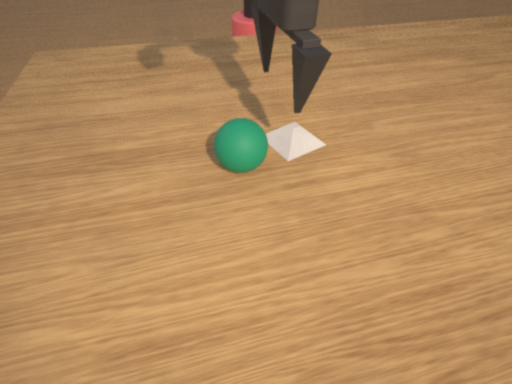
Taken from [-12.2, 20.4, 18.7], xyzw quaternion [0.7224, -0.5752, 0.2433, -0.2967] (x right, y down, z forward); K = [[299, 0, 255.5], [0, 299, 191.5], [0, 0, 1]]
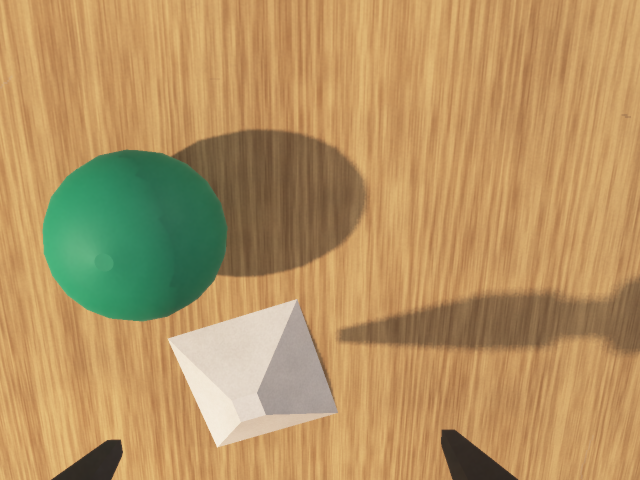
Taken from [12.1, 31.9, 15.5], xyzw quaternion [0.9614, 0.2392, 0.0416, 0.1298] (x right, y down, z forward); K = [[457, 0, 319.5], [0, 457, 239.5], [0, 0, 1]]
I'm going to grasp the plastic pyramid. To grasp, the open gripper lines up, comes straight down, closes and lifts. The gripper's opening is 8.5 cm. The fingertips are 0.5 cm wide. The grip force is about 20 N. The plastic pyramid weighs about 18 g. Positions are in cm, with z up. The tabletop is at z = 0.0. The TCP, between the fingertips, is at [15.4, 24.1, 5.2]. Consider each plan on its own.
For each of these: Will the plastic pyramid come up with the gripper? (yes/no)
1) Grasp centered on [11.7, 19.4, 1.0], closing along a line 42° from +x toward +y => no
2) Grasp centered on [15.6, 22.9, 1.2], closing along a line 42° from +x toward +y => no
